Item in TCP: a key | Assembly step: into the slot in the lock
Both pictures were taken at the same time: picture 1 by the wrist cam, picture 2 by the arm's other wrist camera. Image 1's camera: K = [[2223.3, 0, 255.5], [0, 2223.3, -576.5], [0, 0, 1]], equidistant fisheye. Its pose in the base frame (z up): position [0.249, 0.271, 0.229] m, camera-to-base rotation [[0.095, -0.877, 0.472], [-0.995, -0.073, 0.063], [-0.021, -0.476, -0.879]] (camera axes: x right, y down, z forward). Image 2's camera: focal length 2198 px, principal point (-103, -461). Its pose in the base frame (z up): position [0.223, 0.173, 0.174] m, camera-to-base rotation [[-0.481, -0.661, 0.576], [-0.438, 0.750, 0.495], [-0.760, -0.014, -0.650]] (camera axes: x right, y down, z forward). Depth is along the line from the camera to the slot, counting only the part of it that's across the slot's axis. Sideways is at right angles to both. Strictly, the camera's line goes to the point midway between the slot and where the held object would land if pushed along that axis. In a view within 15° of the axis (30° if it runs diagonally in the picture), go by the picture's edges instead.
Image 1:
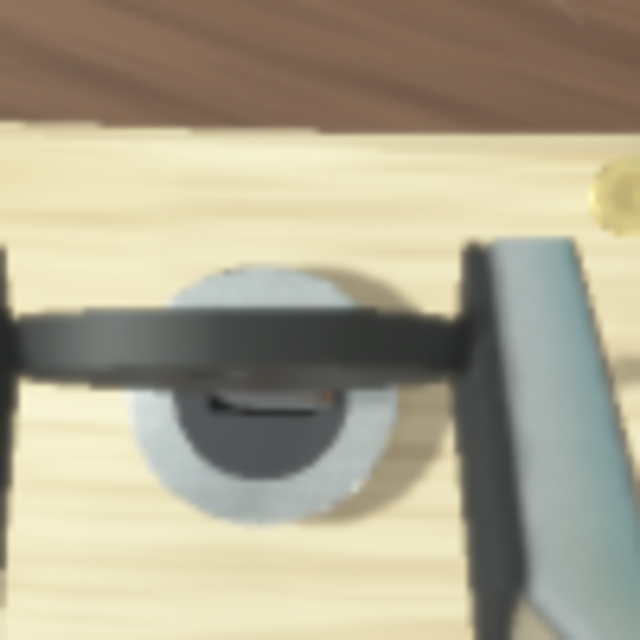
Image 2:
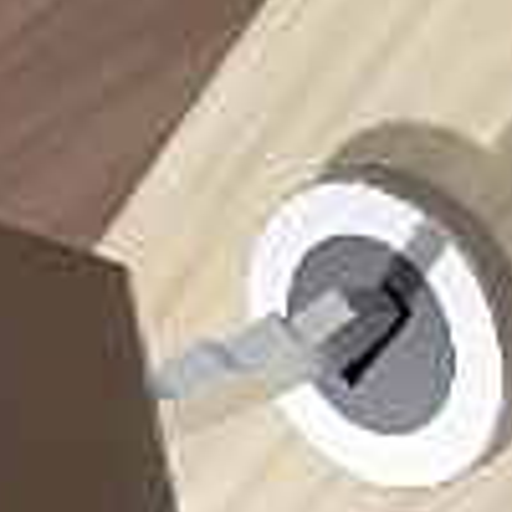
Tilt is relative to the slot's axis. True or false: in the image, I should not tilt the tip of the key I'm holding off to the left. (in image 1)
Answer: False
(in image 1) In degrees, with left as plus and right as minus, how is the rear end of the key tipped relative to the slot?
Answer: +4.1°
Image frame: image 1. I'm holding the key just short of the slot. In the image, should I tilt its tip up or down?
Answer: Up
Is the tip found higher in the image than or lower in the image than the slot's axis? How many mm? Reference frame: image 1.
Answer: 0.1 mm higher
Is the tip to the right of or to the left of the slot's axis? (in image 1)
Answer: Right
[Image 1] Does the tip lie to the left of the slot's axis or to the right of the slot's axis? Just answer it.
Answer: Right
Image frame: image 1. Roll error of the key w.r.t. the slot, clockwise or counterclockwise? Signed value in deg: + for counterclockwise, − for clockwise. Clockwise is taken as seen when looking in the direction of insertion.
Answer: 1.9
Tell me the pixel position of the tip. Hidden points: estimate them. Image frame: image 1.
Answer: (294, 394)
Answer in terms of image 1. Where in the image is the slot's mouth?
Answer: (261, 396)
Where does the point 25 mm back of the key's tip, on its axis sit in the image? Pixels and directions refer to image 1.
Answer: (265, 375)
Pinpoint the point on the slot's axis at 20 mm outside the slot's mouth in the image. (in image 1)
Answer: (255, 401)
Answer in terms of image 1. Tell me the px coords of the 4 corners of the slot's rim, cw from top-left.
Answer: (207, 376), (316, 379), (315, 416), (206, 413)
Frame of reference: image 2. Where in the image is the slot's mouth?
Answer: (368, 333)
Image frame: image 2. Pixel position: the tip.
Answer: (382, 309)
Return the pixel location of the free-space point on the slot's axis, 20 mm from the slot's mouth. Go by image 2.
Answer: (188, 423)
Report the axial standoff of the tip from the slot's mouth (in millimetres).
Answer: 0.3
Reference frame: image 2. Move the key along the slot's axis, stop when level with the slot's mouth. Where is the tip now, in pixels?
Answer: (385, 308)
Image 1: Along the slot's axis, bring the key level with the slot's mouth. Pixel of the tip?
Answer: (294, 394)
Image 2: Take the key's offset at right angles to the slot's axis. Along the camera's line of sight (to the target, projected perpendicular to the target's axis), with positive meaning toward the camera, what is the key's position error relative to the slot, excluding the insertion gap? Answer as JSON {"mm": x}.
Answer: {"mm": 2.4}
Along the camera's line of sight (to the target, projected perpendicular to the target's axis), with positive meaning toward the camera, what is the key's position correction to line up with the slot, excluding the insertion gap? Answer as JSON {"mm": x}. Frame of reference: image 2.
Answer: {"mm": -2.4}
